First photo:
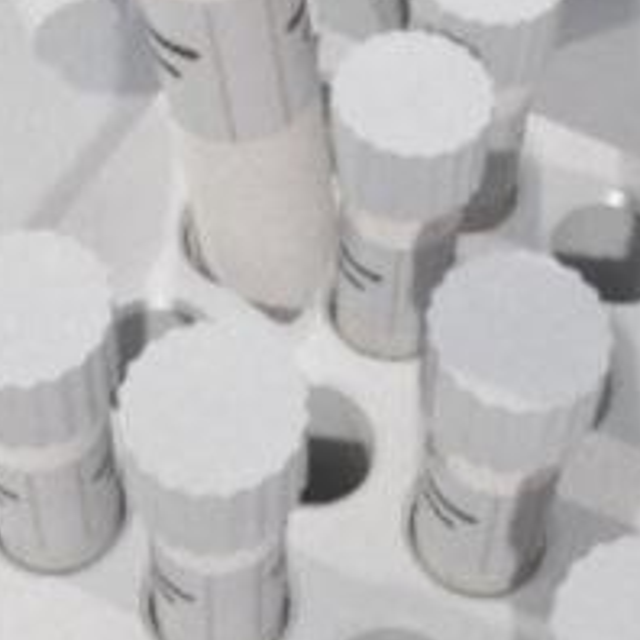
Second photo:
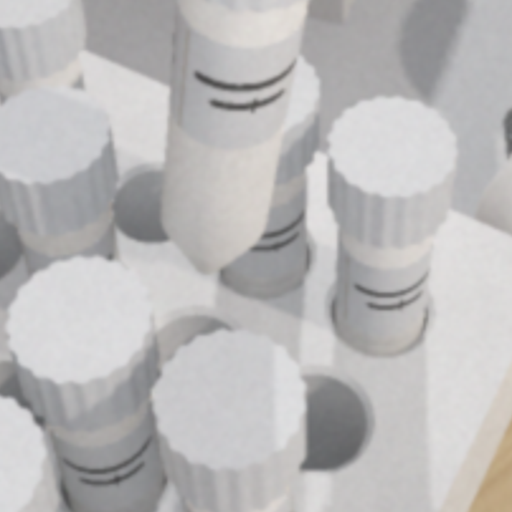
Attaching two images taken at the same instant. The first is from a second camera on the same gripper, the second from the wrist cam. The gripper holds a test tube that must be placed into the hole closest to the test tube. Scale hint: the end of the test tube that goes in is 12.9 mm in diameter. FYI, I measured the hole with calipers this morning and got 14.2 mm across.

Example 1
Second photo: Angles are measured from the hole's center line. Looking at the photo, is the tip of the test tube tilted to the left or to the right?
To the left.
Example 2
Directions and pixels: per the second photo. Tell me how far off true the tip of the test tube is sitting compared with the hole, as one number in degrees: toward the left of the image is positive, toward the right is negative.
7°
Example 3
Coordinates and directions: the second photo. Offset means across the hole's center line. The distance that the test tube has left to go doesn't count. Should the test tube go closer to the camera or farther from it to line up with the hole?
Farther
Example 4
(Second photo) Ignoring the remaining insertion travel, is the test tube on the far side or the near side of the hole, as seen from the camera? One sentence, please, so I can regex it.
It is on the near side.
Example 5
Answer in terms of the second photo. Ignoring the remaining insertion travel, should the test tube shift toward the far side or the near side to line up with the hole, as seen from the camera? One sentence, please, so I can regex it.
It should shift toward the far side.
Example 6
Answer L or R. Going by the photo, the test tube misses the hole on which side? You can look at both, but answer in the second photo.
R
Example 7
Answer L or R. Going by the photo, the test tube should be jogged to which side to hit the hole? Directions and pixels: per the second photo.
L
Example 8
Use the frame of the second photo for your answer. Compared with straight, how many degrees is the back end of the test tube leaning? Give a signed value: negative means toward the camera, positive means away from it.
-3°
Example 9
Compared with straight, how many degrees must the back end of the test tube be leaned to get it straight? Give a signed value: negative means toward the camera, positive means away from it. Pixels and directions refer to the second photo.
+3°
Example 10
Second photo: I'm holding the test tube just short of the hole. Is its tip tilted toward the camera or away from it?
Away from the camera.
